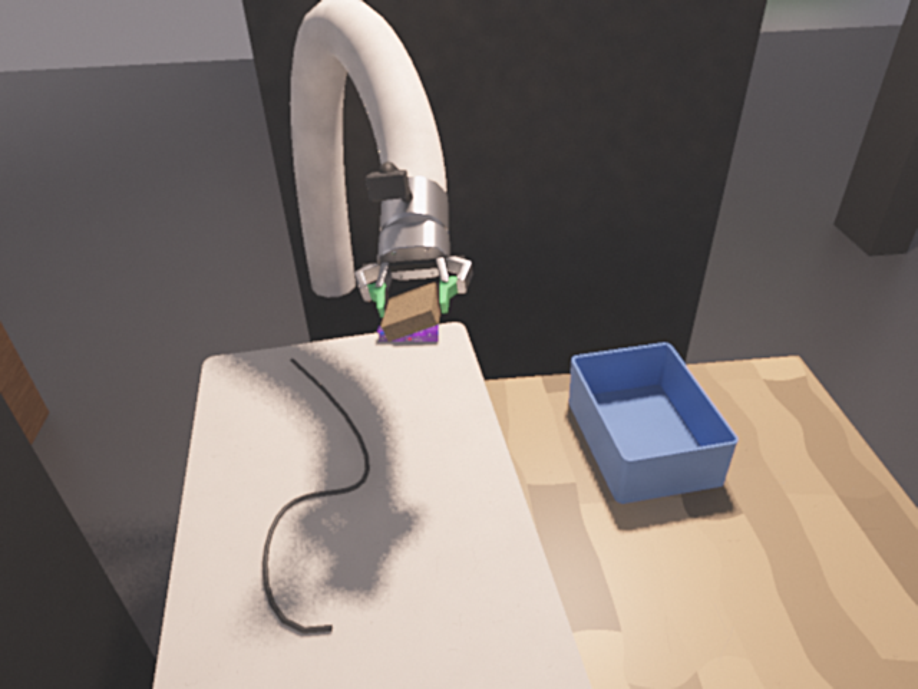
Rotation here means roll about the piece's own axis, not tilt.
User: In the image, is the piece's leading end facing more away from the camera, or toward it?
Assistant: Toward
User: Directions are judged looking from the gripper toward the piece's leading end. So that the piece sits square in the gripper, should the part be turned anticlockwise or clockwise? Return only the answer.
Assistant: Anticlockwise
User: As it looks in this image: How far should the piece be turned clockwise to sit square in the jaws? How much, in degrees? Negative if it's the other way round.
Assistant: +15.3
